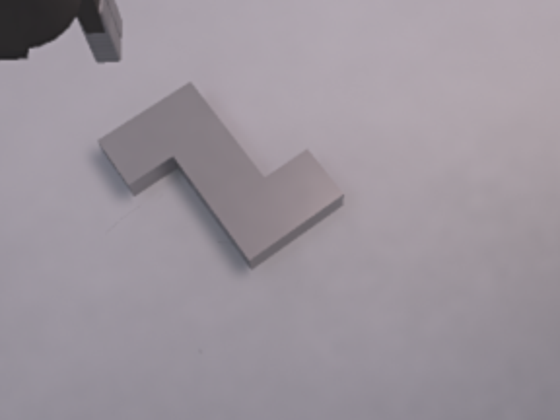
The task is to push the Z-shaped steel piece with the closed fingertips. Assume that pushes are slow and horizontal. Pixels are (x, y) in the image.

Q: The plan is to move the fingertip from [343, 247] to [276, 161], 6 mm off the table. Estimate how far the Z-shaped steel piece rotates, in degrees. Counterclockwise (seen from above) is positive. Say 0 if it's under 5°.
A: 22
